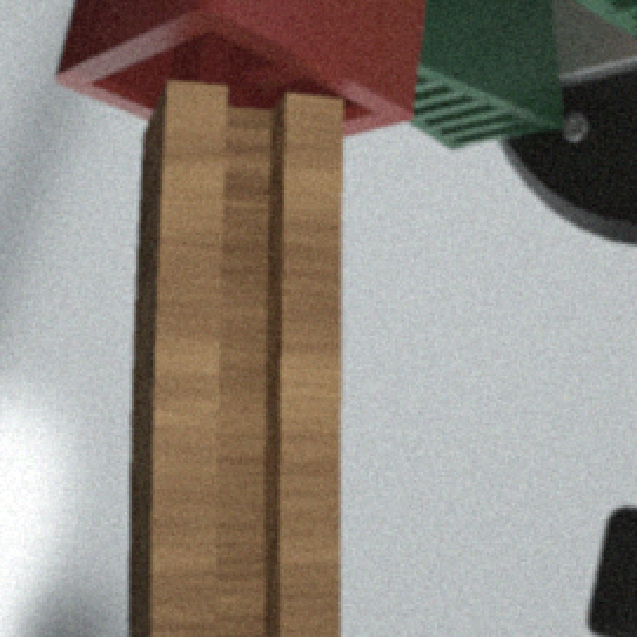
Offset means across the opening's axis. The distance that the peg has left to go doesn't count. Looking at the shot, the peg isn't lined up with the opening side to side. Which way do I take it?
Left
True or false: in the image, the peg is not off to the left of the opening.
True
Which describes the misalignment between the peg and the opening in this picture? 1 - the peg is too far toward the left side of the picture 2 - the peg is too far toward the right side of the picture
2
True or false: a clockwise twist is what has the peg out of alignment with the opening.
False
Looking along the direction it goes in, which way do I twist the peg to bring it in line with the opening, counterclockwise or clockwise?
Twist it 26.0° clockwise.
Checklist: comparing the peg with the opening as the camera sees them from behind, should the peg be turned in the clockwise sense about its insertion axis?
Yes
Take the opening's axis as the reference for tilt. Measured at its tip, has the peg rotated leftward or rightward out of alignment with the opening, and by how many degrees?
Leftward, 7.2°
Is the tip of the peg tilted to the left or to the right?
The tip is tilted to the left.
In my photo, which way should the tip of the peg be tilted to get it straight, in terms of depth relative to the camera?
Away from the camera
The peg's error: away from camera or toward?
Away from the camera.
